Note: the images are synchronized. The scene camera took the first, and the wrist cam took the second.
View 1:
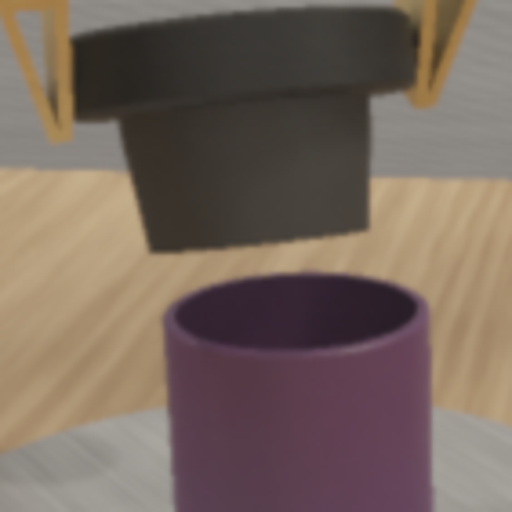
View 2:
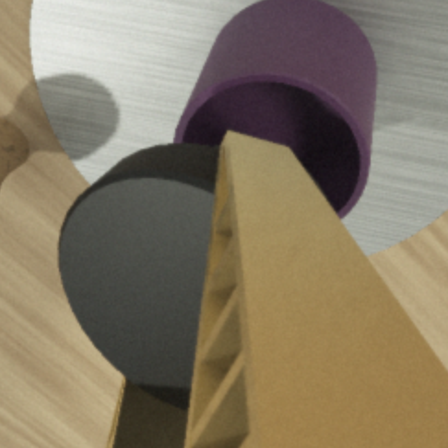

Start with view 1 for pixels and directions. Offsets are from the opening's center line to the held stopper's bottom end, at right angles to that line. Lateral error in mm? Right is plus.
-4.7 mm
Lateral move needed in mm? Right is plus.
4.7 mm
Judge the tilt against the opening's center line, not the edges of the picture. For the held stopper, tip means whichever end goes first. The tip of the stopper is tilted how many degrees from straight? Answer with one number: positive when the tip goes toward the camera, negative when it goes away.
+14°
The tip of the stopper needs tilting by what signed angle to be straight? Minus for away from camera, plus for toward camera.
-14°
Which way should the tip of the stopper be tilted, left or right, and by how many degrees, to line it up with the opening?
Left, 4 degrees
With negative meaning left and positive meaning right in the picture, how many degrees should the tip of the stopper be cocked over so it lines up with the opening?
-4°
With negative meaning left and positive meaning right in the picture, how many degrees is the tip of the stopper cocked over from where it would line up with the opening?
4°
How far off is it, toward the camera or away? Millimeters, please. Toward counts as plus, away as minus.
+2.0 mm
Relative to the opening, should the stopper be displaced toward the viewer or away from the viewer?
Away from the viewer
